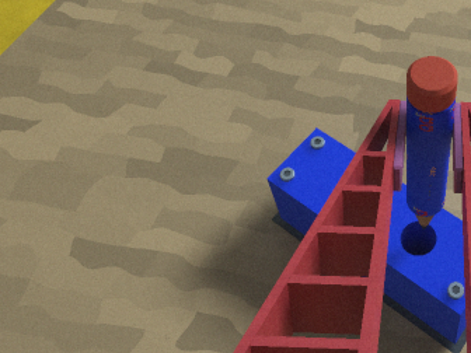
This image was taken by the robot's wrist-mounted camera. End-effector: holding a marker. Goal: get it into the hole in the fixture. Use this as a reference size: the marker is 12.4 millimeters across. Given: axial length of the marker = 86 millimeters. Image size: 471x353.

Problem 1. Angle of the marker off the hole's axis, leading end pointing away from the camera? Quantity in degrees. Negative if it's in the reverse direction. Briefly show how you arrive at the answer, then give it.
Leading end at [424, 227]
50 mm back along its center line: [428, 152]
If it were straight, that would be at [426, 151]
The difference has a component of 0.5 px nearer to the camera
At about 3.04 px/mm, that's 0.5 / 3.04 = 0.2 mm
Its back end leans asin(0.2 / 50) = 0° that way
So: 0

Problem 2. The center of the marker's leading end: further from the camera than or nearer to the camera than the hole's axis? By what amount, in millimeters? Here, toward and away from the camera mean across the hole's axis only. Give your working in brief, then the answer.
Leading end at [424, 227], hole at [418, 238]
Gap along the axis ≈ 6.5 mm
Pushed straight in, it lands at [423, 235]
Its miss has a component of 2.8 px further from the camera
Scale that way ≈ 2.69 px/mm
Offset = 2.8 / 2.69 = 1.0 mm
So: Further, 1.0 mm

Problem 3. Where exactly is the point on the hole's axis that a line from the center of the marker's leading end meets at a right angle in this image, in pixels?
[418, 230]
